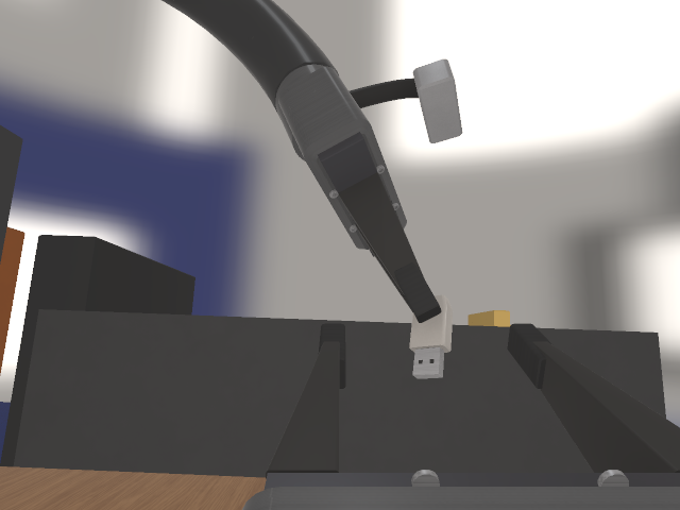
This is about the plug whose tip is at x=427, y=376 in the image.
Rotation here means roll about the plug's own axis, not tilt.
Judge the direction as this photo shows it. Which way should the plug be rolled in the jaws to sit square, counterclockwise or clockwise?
clockwise
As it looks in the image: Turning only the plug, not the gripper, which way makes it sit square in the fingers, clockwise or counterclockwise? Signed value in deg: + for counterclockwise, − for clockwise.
-17
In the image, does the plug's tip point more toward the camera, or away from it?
toward
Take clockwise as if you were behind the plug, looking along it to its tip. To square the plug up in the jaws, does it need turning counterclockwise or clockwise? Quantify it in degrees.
counterclockwise, 17 degrees
